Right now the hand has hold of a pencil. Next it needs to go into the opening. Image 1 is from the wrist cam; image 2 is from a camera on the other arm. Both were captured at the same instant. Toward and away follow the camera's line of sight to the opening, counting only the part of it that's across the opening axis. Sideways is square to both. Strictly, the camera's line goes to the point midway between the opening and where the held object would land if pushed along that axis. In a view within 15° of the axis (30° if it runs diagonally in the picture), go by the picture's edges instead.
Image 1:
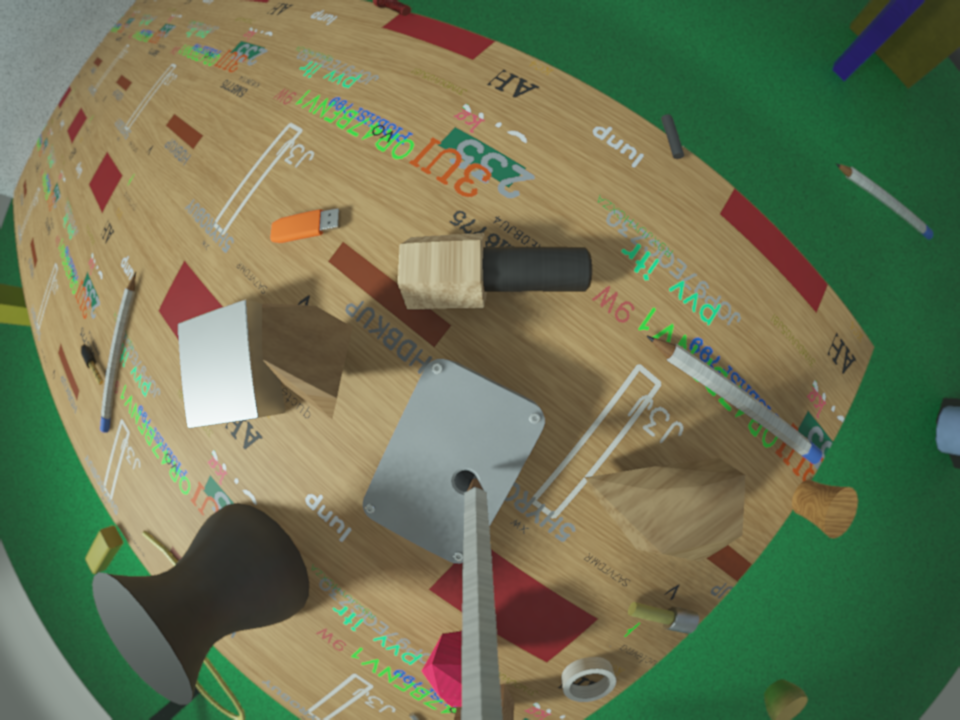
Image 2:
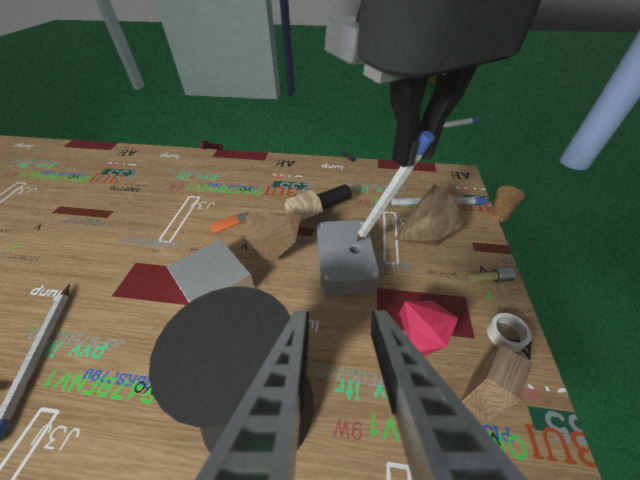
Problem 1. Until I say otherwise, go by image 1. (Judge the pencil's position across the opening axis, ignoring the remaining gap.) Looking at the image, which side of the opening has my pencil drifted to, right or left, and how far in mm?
Right, 3.2 mm
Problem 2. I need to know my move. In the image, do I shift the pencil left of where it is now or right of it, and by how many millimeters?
Left of it, 3.2 mm
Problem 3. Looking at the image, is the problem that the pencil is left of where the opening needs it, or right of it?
It's right of it.
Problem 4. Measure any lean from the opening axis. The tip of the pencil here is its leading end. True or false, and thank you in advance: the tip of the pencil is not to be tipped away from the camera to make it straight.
False
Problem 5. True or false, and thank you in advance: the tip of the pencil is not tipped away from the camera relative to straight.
True
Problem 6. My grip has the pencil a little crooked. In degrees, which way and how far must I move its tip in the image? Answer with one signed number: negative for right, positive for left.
-13°
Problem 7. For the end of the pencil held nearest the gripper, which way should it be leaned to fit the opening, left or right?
left
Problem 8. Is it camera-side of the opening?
Yes.
